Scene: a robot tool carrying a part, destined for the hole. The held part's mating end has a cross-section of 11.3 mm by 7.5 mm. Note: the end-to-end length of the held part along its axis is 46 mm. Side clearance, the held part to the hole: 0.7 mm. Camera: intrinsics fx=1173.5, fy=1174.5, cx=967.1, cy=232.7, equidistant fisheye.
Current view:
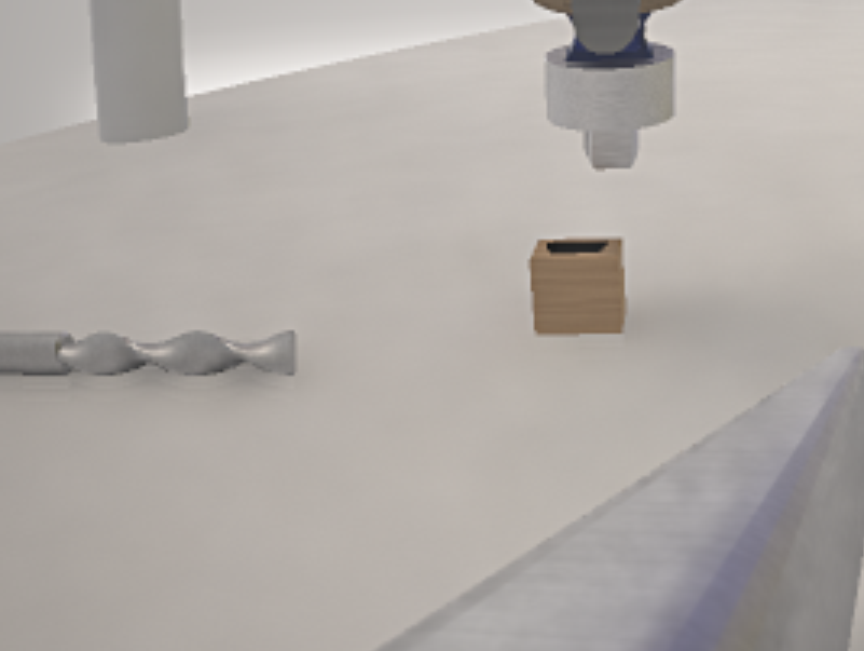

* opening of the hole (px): (576, 247)
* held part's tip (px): (612, 162)
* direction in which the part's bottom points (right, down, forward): [-0.09, 0.89, 0.44]
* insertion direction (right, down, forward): [-0.03, 0.96, 0.26]

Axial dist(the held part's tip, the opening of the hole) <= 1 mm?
no
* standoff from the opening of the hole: 14.9 mm
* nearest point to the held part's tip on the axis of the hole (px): (572, 174)
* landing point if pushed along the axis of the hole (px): (615, 233)

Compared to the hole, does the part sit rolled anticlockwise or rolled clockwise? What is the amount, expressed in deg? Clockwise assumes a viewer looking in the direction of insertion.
Can't tell exactly from this view: probably between 4° clockwise and 24° anticlockwise. I'd look again from closer, or from another side.

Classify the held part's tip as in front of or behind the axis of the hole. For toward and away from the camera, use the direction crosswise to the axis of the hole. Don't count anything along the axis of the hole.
behind

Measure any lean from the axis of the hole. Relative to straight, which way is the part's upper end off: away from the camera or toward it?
Its upper end is off toward the camera.

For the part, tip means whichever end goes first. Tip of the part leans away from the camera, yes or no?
Yes
